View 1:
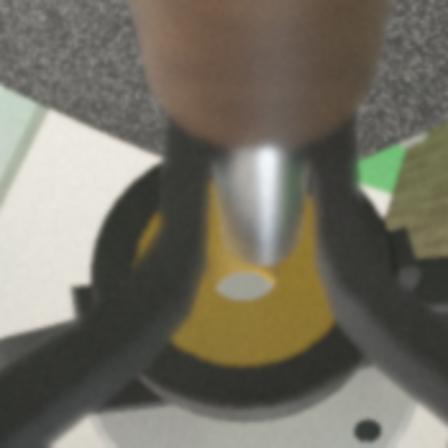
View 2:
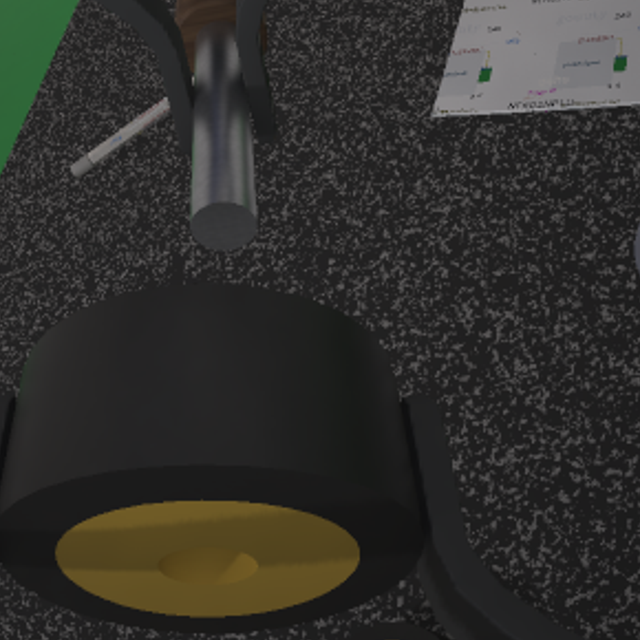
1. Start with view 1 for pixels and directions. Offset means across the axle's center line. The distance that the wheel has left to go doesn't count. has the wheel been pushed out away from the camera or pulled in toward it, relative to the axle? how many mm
pushed out away from the camera, 1.9 mm
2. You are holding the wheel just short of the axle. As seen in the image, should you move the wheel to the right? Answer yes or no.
Yes
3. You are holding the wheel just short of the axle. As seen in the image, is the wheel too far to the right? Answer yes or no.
No
